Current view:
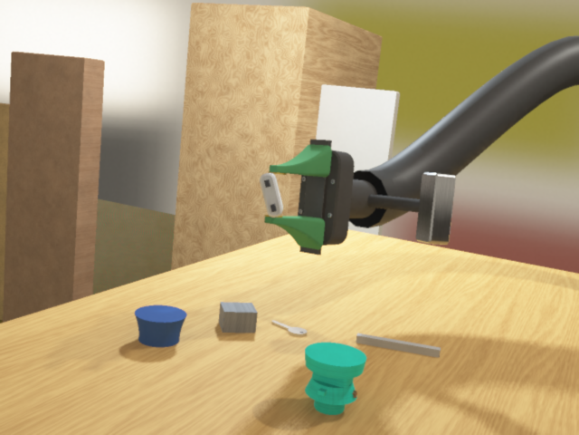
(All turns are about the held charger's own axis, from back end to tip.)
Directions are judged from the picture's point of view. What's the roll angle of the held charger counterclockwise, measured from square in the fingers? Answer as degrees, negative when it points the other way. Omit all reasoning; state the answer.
19

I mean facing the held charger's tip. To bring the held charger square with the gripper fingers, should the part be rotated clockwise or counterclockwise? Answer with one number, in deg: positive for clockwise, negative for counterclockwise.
19

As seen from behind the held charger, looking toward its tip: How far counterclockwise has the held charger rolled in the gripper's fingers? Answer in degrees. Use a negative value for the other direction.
-19
